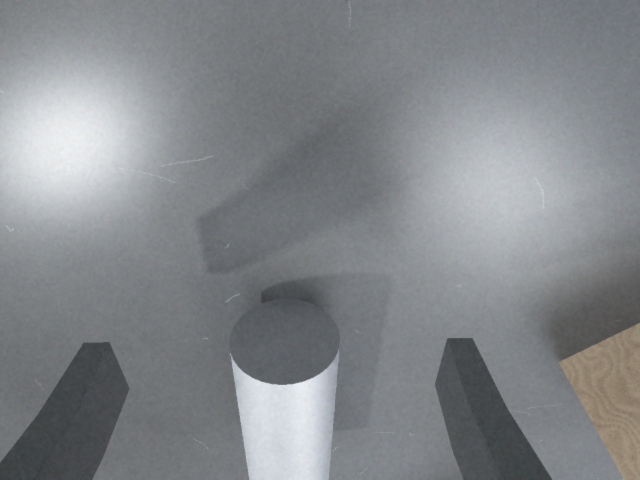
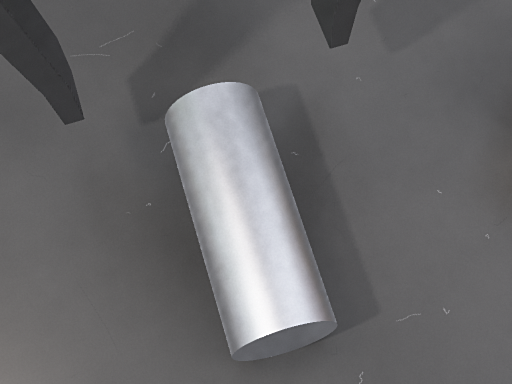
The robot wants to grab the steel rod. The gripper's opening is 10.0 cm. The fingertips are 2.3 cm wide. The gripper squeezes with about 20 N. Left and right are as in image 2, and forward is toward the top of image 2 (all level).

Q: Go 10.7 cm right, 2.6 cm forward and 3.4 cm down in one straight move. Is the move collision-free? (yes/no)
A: no
